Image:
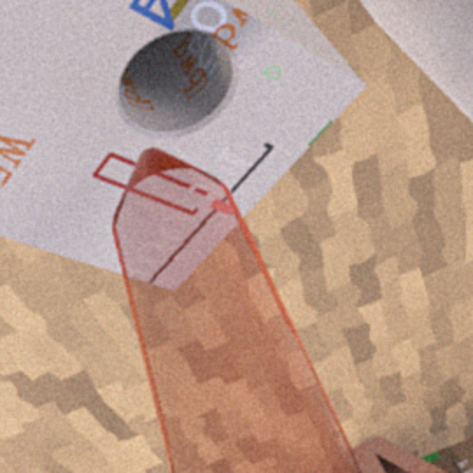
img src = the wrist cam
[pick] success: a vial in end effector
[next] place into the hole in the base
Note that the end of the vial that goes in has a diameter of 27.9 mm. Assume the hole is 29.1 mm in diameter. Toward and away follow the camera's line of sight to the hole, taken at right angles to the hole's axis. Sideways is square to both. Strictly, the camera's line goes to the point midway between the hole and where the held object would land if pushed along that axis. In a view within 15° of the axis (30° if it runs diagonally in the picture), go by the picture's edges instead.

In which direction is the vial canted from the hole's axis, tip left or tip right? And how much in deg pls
right, 2°

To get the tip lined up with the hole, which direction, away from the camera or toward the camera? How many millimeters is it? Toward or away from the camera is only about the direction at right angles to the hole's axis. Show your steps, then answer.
Tip at (152, 159), hole at (177, 86)
Gap along the axis ≈ 8.4 mm
Pushed straight in, it lands at (143, 138)
Its miss has a component of 32.2 px away from the camera
Scale that way ≈ 3.11 px/mm
Offset = 32.2 / 3.11 = 10.4 mm
Answer: toward, 10.4 mm

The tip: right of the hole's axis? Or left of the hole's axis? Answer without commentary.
left

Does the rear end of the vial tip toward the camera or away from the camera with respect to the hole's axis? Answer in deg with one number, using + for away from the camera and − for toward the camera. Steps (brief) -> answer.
If it were straight, the vial would be seen about 42° from end-on
It's seen about 35° from end-on
Its rear end leans 42 - 35 = 7° toward the camera, so its tip points away from the camera
Answer: -7

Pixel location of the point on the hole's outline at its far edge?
(195, 127)

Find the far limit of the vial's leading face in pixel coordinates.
(157, 169)

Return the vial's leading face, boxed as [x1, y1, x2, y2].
[138, 147, 165, 170]

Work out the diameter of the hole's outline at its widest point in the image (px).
120 px

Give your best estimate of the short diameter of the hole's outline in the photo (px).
94 px

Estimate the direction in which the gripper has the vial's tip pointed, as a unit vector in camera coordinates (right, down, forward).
[-0.14, -0.60, 0.79]
